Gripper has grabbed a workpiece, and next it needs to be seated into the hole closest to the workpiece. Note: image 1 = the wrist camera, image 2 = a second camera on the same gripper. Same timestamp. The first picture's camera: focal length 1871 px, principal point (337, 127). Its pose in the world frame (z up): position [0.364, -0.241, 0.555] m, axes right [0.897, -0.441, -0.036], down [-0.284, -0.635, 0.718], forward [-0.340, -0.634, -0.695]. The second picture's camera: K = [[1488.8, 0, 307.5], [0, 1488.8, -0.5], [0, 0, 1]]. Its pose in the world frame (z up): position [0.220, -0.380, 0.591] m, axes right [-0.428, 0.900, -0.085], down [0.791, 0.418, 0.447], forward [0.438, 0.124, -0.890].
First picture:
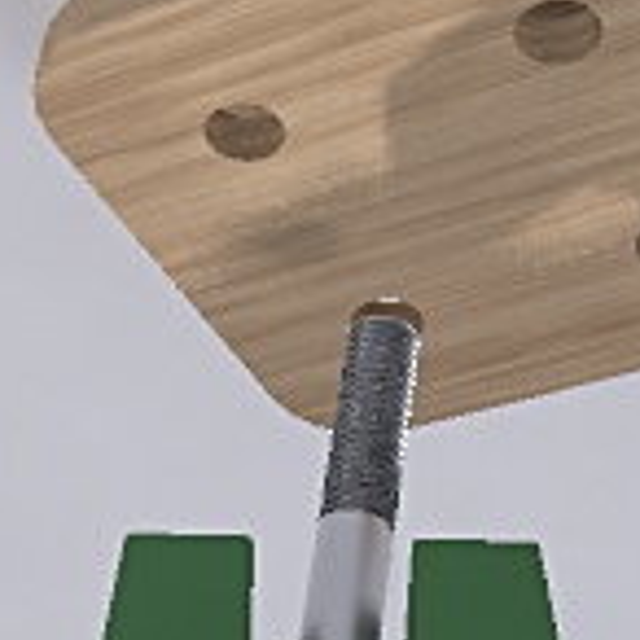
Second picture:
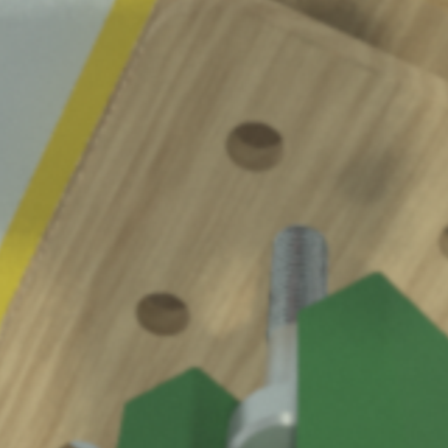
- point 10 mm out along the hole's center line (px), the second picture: (243, 198)
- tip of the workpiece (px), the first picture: (384, 335)
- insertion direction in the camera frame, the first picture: [0.04, -0.72, 0.70]
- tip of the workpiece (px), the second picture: (300, 246)
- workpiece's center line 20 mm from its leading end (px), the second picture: (296, 359)
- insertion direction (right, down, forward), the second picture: [0.09, -0.45, 0.89]
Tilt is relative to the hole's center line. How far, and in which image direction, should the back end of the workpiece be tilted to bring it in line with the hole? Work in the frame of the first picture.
6° to the right
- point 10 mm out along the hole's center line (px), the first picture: (384, 416)
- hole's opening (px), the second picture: (255, 147)
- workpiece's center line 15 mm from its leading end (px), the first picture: (361, 493)
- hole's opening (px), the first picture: (386, 323)
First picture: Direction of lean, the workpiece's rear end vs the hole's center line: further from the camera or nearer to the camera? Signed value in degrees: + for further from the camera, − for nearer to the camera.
1
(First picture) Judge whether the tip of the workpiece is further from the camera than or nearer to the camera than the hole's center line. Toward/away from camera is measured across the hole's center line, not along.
nearer
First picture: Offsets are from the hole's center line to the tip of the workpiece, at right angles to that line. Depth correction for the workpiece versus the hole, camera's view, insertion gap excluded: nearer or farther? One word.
farther
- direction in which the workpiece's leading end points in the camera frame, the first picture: [0.13, -0.72, 0.68]
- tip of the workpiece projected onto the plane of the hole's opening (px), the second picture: (307, 201)
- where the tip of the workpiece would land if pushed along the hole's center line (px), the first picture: (386, 256)
